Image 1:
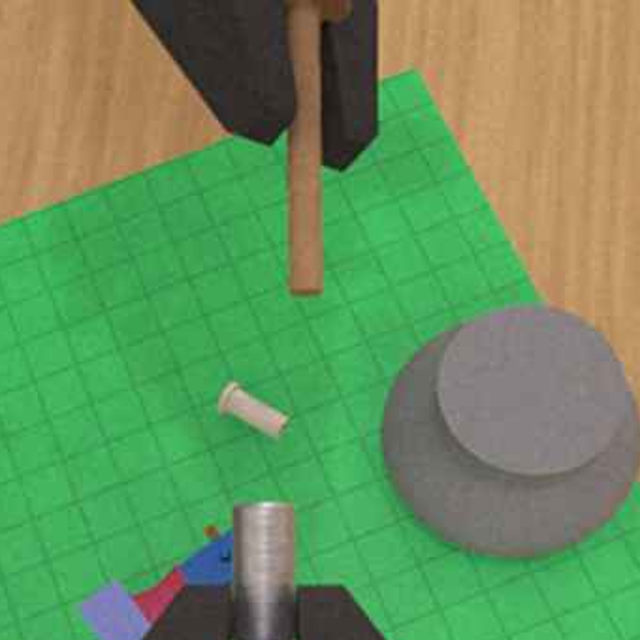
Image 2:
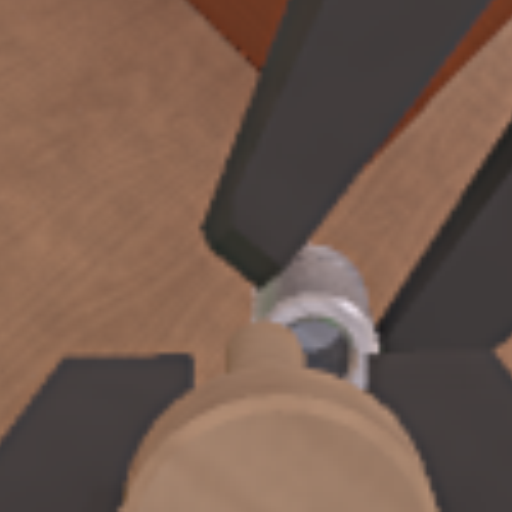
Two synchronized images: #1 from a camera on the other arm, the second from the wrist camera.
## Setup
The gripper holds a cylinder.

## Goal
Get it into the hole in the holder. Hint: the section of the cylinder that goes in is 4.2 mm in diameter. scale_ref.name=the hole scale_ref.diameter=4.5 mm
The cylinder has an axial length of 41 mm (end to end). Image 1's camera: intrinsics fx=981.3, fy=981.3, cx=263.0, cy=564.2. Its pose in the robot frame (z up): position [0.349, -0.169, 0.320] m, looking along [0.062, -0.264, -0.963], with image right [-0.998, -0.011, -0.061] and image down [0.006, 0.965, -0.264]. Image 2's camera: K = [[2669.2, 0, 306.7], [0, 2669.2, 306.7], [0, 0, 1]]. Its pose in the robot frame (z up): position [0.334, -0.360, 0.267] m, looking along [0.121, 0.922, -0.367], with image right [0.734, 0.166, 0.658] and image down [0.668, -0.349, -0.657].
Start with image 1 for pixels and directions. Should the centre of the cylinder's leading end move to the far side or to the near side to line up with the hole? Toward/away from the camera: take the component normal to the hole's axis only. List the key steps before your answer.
Tip at [306, 292], hole at [263, 504]
Gap along the axis ≈ 25.8 mm
Pushed straight in, it lands at [306, 503]
Its miss has a component of 0.7 px to the near side
Scale that way ≈ 0.46 px/mm
Offset = 0.7 / 0.46 = 1.5 mm
Answer: far side
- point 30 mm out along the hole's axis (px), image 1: [263, 262]
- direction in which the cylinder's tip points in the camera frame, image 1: [0.02, 1.00, 0.01]
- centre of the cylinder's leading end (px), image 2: [263, 359]
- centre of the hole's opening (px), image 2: [314, 358]
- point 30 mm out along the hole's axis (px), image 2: [323, 461]
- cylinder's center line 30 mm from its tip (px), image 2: [274, 489]
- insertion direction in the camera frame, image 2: [-0.01, -0.16, 0.99]
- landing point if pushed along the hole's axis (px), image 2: [265, 286]
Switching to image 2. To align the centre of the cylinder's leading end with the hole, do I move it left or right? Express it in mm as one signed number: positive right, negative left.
3.0
